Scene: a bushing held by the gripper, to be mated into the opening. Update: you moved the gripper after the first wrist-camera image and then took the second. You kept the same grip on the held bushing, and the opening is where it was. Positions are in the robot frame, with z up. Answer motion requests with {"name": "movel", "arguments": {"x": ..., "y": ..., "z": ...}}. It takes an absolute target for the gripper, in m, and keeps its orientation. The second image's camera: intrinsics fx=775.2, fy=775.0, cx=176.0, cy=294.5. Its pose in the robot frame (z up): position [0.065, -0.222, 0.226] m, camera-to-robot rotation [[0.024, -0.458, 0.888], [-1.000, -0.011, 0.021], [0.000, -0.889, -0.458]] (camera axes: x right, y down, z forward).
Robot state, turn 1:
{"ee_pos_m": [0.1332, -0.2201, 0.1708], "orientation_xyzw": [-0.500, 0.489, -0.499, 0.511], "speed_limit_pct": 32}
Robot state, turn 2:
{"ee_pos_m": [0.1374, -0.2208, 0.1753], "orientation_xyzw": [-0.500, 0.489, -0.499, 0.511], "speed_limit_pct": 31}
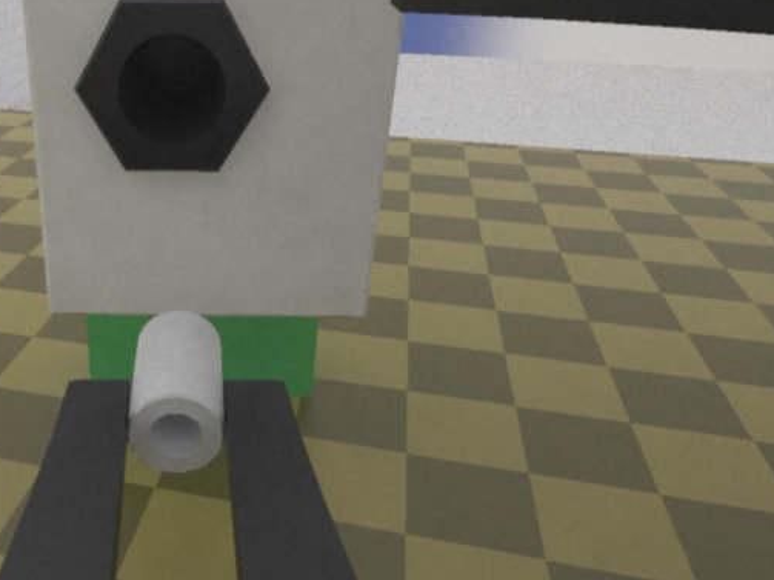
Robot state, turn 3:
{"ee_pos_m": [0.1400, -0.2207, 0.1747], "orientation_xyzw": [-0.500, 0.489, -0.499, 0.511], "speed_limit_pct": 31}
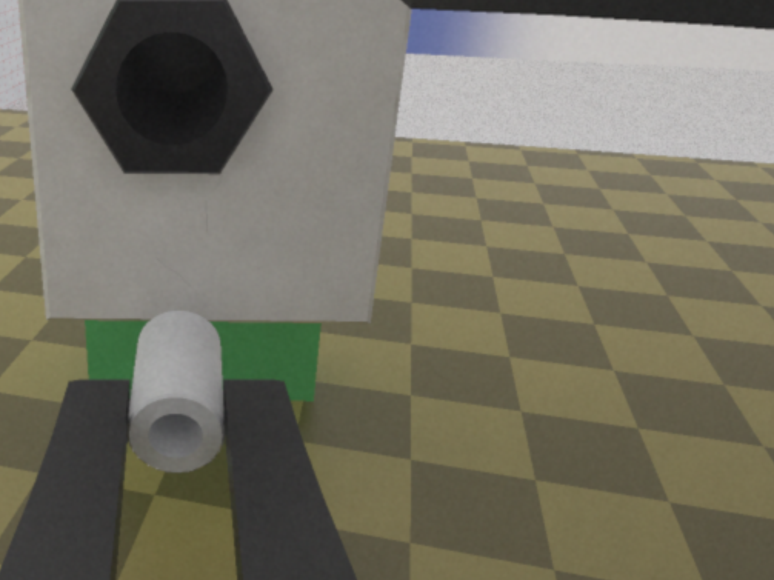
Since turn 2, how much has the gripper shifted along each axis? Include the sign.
[0.0026, 0.0001, -0.0006]

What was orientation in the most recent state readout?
[-0.500, 0.489, -0.499, 0.511]

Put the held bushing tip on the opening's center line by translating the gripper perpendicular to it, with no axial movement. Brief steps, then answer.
Now at [0.1400, -0.2207, 0.1747]
Move by [0.0000, 0.0010, 0.0328]
x: 0.1400 + 0.0000 = 0.1400
y: -0.2207 + 0.0010 = -0.2197
z: 0.1747 + 0.0328 = 0.2075
Final answer: {"name": "movel", "arguments": {"x": 0.1400, "y": -0.2197, "z": 0.2075}}
